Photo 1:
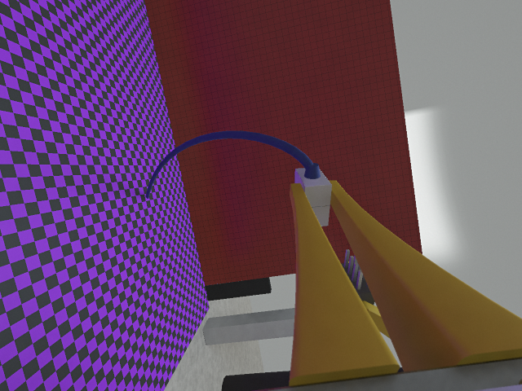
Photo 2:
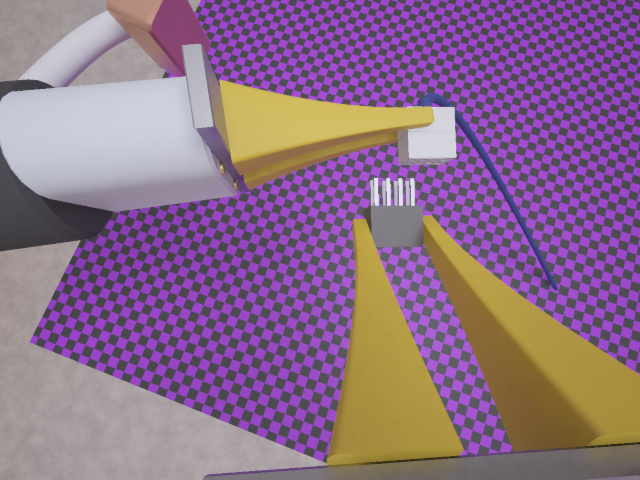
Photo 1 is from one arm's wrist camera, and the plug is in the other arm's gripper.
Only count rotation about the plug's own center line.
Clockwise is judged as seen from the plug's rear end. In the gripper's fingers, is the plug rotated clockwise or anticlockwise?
Clockwise
